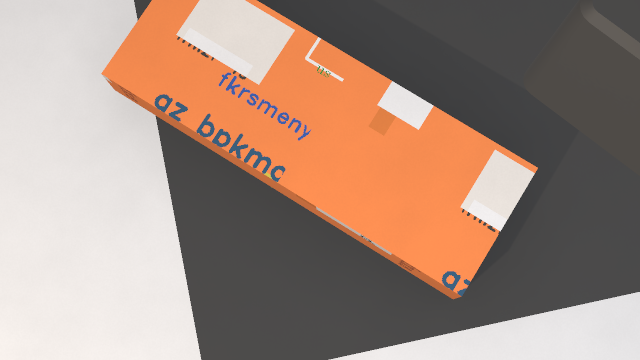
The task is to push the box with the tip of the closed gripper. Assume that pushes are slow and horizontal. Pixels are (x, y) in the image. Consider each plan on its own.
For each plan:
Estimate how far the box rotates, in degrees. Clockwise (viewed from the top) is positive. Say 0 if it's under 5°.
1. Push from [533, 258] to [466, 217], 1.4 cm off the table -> 0
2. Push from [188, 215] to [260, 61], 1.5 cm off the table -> 28
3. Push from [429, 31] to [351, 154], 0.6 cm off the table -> 21
